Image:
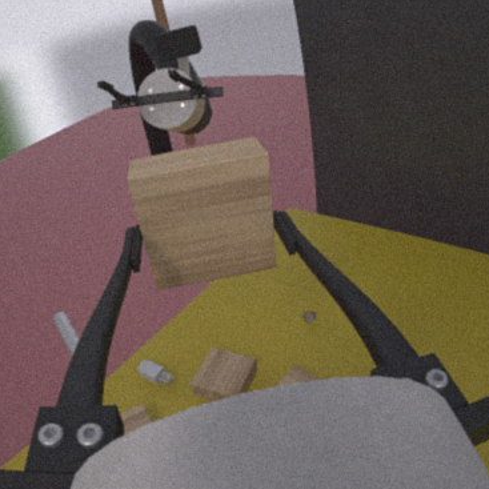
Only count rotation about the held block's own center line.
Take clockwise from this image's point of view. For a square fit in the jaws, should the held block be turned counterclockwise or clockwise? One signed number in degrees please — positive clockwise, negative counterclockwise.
+5

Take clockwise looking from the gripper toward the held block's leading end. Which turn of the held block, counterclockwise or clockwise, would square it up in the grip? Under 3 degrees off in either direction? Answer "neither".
Clockwise
